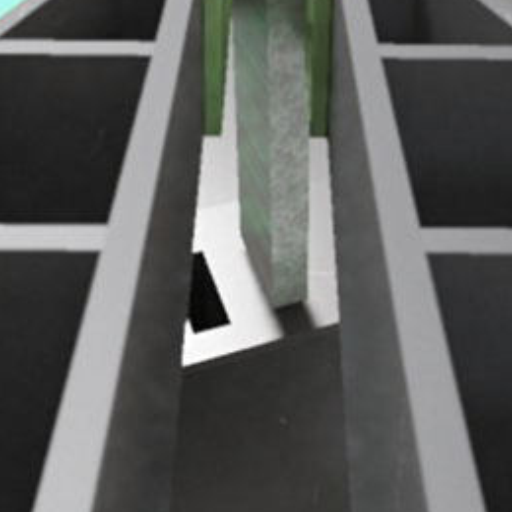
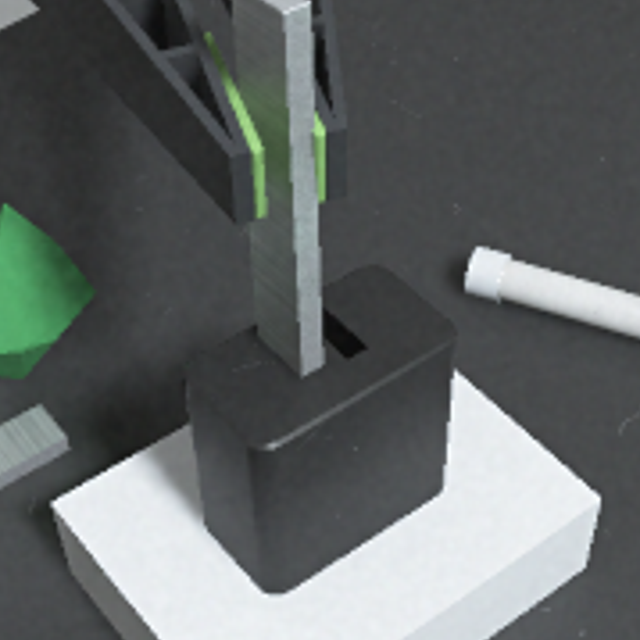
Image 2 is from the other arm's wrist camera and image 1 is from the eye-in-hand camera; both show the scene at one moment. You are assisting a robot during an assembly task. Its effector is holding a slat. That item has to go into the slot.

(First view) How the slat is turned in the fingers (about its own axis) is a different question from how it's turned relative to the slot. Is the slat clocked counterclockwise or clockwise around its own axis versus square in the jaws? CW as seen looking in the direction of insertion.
counterclockwise

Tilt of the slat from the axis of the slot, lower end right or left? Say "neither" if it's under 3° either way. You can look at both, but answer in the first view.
neither

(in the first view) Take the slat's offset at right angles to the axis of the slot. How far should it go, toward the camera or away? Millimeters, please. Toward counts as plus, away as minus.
+2 mm

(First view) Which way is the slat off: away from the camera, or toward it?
away

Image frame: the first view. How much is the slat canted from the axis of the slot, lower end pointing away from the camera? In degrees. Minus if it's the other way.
1

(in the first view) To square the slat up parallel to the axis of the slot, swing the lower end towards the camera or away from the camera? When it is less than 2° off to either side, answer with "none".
none

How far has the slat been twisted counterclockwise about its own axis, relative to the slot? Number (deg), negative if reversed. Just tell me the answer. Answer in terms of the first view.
1

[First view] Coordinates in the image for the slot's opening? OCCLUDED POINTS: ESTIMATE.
(198, 290)

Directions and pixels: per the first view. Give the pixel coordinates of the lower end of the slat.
(273, 266)

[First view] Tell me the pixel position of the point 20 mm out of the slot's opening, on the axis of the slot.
(191, 186)

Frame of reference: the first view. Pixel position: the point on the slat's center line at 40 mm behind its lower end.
(269, 48)

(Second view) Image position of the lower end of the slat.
(290, 350)

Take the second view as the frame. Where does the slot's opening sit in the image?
(335, 332)

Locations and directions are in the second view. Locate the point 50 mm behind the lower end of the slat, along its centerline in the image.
(279, 162)

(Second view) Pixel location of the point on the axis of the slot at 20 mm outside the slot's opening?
(334, 264)

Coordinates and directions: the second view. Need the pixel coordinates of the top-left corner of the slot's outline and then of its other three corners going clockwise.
(302, 318), (323, 306), (369, 347), (347, 359)

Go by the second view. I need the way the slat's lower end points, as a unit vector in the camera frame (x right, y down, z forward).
[0.00, 0.68, 0.74]

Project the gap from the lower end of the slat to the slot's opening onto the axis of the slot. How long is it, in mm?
1 mm

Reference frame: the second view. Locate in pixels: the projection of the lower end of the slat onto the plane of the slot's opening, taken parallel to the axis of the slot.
(290, 355)

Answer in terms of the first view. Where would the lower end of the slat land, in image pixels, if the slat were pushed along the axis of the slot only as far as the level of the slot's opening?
(273, 273)
